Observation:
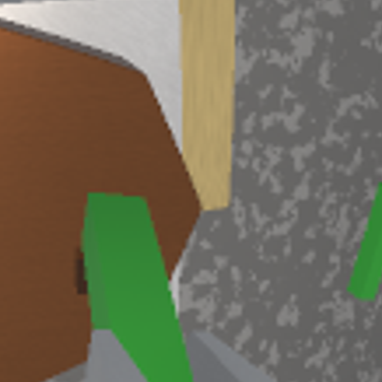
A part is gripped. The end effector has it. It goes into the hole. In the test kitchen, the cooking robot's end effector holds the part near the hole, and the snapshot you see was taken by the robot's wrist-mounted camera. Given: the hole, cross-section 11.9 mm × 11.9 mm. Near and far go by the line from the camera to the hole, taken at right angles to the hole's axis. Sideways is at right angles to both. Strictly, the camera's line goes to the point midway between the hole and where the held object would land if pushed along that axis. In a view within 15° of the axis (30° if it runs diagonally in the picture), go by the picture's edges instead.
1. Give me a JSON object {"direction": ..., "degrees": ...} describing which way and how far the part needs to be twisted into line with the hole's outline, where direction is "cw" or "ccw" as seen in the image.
{"direction": "ccw", "degrees": 8.3}
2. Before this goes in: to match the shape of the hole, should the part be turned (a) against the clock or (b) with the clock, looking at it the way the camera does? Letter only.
a
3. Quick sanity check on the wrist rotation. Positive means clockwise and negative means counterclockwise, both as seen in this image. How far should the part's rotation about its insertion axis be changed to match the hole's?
-8.3°
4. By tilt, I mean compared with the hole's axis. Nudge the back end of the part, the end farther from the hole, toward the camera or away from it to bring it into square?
Toward the camera
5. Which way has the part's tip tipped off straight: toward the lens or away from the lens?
Toward the lens, by 2.5°.
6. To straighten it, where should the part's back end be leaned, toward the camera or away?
It should be leaned toward the camera.
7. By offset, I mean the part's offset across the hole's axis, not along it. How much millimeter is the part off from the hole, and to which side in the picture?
7.5 mm to the right
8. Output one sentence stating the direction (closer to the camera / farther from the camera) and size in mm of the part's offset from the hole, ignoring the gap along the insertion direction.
The part is 14.3 mm closer to the camera.
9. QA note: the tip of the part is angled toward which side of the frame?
Right
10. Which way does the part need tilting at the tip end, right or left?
Left
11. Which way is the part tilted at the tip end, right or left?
Right
